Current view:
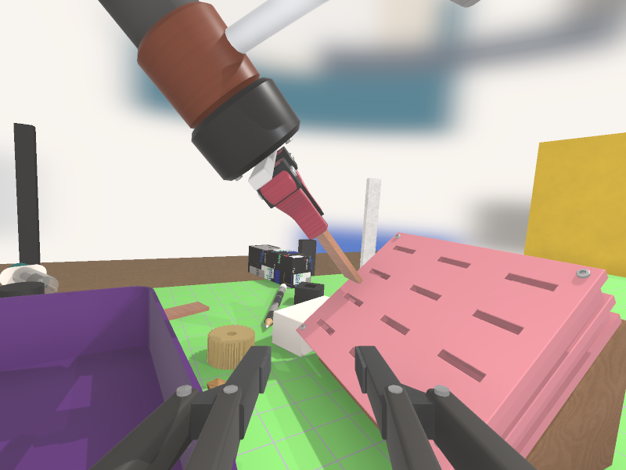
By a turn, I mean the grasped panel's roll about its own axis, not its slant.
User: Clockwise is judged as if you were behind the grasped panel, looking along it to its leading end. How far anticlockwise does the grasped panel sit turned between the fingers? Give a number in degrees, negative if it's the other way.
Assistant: +23.0
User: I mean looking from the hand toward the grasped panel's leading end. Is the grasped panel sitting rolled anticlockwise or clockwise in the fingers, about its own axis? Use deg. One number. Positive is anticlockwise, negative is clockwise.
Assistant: +23.0
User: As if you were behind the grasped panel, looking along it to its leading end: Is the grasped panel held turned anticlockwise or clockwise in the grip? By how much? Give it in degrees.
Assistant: 23.0° anticlockwise
